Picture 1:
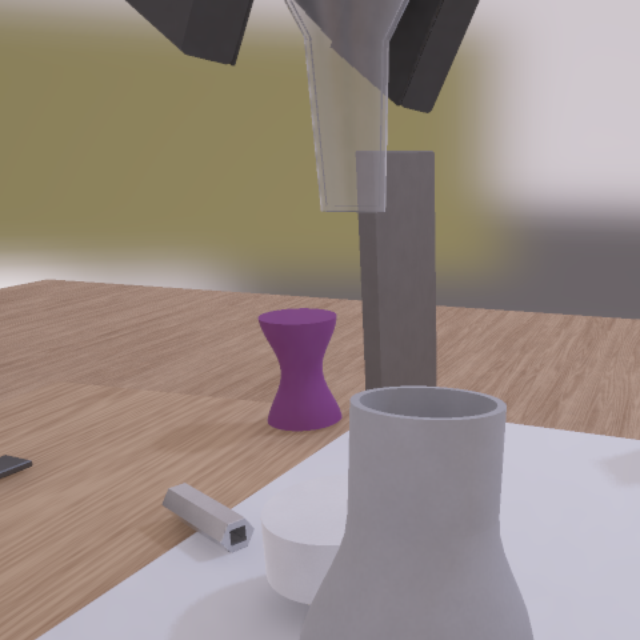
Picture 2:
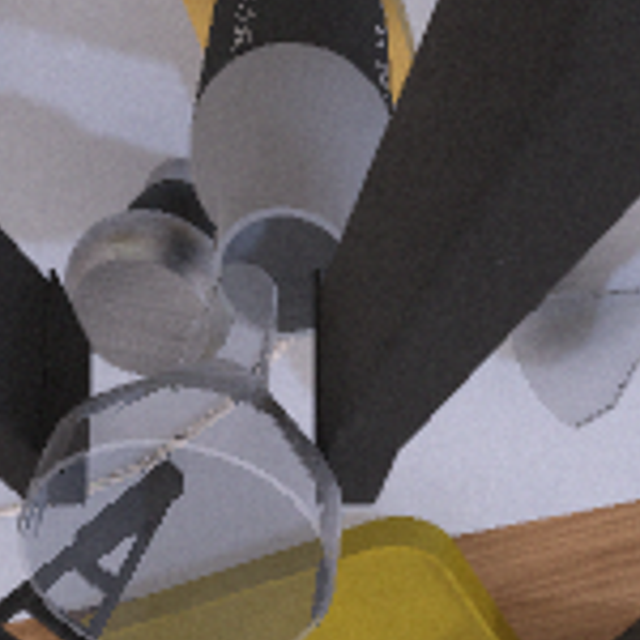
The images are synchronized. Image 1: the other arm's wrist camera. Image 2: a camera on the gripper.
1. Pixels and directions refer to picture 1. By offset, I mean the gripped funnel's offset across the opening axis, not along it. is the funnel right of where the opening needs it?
no

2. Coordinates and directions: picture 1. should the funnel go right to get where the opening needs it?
yes

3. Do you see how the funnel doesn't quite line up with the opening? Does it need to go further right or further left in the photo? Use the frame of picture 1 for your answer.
It needs to go further right.

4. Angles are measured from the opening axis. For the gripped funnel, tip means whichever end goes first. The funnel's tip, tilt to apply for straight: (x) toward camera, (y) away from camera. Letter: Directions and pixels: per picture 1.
x

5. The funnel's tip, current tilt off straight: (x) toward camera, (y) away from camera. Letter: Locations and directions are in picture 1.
y

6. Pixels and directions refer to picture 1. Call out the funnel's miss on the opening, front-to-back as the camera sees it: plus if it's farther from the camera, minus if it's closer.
+7 mm

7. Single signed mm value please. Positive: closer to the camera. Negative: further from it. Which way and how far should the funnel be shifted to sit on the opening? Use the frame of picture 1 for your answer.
7

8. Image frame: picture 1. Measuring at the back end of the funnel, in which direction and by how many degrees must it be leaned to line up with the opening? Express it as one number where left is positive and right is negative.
-3.3°

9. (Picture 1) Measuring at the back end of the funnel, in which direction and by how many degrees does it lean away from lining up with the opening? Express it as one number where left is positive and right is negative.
+3.3°
